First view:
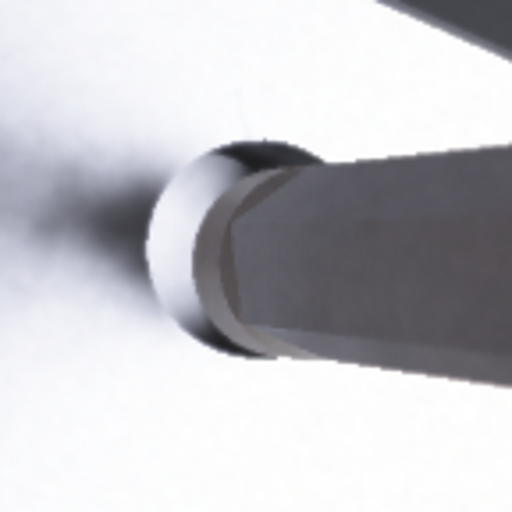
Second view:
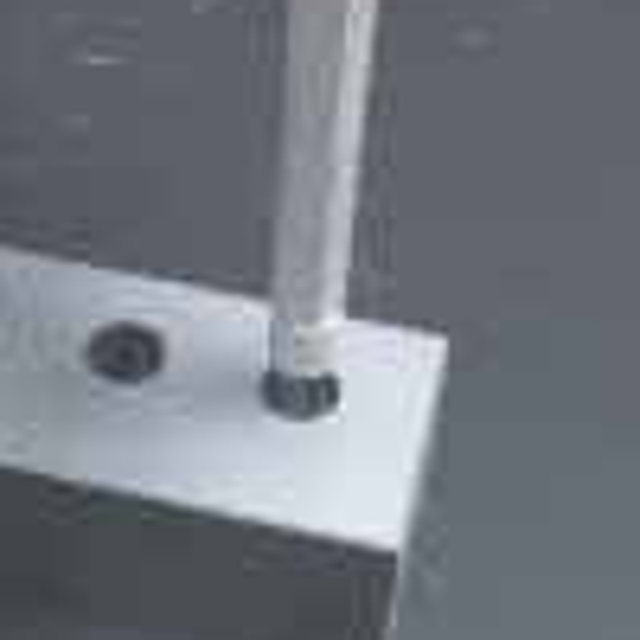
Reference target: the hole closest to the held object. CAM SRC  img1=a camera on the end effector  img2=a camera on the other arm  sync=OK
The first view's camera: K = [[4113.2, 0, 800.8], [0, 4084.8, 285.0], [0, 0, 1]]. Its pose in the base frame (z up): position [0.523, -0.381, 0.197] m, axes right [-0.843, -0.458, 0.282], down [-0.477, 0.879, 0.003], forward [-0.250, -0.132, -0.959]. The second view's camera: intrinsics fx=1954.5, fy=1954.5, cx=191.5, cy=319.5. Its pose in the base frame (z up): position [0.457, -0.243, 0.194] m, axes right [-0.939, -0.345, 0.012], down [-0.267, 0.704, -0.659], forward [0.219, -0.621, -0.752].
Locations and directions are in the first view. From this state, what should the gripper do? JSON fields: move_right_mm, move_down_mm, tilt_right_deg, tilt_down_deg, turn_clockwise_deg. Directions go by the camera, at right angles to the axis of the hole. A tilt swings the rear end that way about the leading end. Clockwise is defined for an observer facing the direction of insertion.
{"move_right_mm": 0.0, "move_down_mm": -0.7, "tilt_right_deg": 0, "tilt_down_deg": 0, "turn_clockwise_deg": 0}
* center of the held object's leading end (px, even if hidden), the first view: [283, 262]
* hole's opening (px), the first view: [260, 249]
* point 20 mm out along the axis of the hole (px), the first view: [332, 247]
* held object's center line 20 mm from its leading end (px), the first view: [360, 264]
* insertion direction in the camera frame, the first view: [-0.28, 0.00, 0.96]
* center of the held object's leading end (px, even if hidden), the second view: [303, 356]
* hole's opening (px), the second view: [299, 388]
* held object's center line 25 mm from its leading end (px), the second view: [314, 218]
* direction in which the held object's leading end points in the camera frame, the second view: [-0.01, 0.65, 0.76]
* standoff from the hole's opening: 7.1 mm
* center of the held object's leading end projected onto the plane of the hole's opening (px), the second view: [300, 392]
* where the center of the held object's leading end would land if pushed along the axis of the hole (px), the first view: [259, 263]
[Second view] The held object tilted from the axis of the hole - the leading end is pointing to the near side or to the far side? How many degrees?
0°
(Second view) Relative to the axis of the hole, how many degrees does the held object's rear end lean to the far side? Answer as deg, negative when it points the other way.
0
